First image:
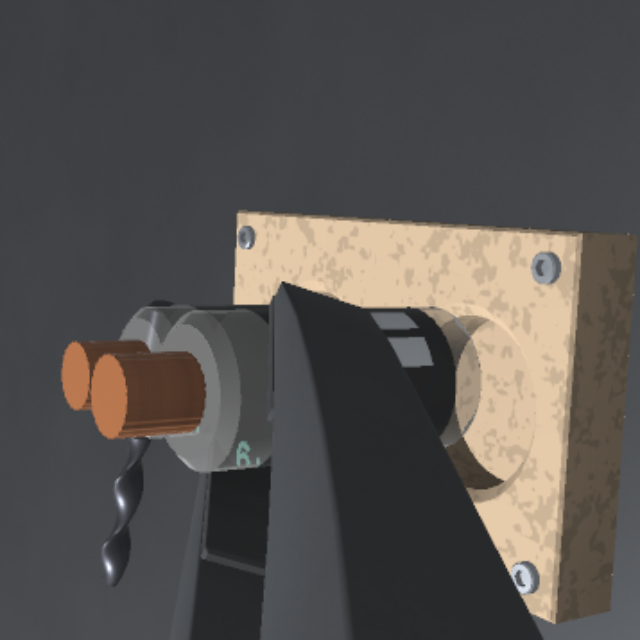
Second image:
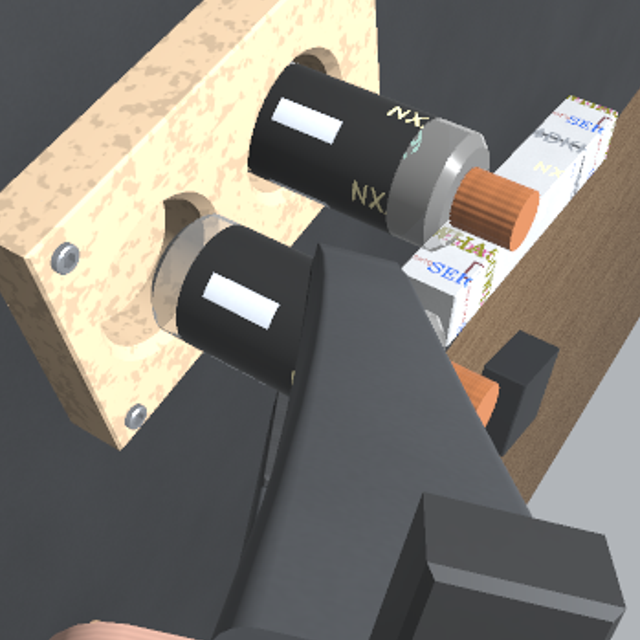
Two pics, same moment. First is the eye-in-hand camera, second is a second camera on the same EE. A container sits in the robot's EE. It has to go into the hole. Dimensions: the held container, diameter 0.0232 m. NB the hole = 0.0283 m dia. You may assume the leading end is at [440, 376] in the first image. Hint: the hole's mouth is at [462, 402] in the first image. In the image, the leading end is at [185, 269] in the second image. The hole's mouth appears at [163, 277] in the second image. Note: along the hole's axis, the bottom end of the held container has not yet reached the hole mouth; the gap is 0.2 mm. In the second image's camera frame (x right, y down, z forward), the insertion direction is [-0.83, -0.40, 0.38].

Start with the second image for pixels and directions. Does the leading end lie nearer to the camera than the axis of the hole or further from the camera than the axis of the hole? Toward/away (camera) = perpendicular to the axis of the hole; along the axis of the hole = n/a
further
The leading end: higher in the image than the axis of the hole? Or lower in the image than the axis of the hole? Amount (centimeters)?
higher, 0.3 cm
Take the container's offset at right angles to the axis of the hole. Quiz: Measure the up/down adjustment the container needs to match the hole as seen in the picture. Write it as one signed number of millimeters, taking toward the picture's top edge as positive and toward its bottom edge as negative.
-3 mm
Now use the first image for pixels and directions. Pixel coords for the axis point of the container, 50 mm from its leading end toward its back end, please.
[173, 392]
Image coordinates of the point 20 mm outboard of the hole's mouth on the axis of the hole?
[364, 409]
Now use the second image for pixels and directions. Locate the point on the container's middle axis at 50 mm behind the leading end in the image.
[426, 388]
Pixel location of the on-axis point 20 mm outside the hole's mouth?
[255, 324]
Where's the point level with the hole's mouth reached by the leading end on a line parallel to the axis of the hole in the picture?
[185, 269]
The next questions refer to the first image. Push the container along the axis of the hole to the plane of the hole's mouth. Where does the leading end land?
[441, 376]
